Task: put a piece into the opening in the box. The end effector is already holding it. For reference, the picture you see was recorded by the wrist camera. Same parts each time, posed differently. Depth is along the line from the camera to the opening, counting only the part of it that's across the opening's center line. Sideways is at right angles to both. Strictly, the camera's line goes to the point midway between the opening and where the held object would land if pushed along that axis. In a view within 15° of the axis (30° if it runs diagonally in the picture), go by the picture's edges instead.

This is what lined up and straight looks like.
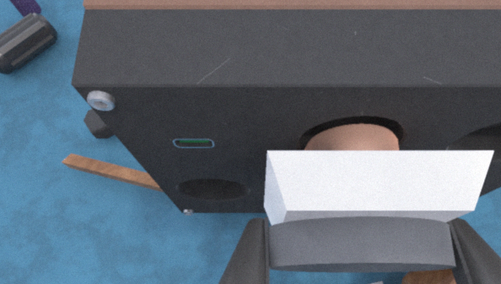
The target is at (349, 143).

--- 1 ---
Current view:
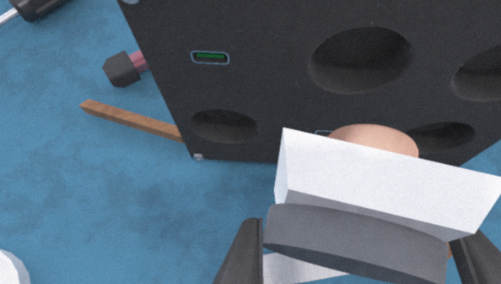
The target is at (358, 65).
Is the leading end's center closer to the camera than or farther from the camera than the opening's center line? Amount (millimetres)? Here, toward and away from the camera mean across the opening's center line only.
4.0 mm farther

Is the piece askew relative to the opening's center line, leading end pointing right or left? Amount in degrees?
10° right

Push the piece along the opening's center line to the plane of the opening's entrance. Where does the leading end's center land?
(367, 71)

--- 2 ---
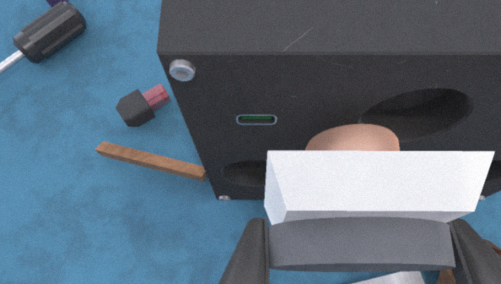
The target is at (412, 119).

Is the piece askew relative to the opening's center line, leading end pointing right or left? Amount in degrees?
0°

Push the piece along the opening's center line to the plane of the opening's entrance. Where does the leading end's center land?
(348, 123)

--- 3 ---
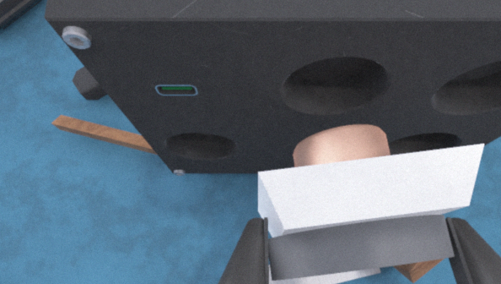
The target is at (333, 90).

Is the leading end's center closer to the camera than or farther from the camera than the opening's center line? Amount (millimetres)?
3.4 mm farther

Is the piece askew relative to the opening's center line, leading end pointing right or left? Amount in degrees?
7° left

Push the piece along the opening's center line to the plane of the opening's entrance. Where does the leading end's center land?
(334, 95)

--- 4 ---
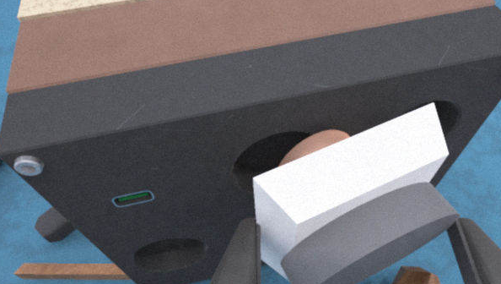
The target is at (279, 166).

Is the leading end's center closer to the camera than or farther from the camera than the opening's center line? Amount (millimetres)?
0.3 mm closer

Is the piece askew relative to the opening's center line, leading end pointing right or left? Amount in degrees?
12° left

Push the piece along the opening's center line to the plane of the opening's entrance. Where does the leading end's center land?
(309, 154)

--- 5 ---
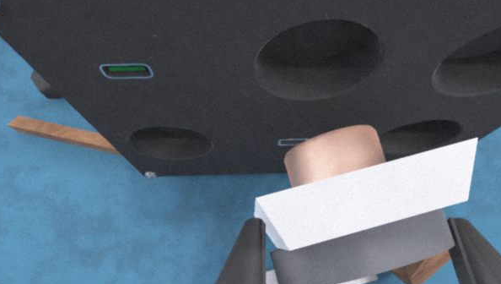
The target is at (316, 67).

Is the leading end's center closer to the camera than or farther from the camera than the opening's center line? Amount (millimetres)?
20.9 mm farther

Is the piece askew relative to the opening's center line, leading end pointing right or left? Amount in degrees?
12° left

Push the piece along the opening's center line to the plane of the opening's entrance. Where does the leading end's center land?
(324, 102)
